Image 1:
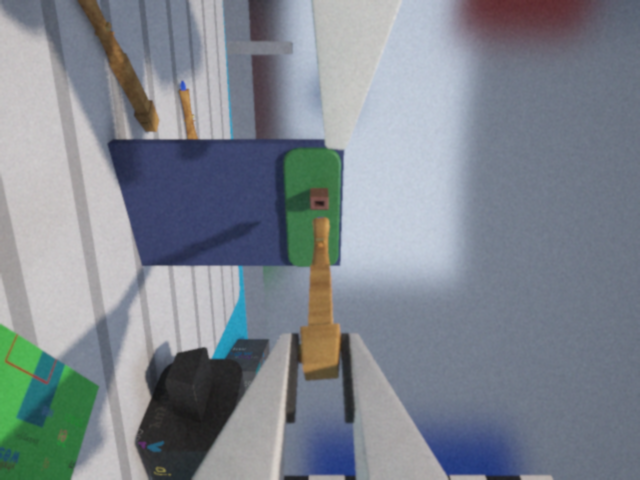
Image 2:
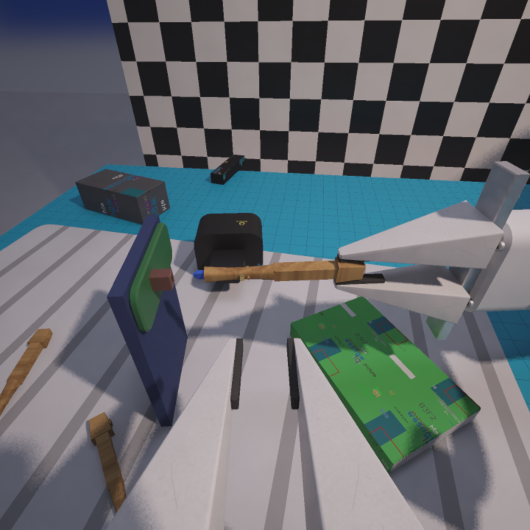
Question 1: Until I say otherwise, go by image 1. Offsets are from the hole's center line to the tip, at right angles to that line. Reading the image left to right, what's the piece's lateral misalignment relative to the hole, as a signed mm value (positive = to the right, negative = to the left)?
+0.7 mm

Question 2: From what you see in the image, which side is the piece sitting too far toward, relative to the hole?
The right

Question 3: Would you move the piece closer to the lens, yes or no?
Yes
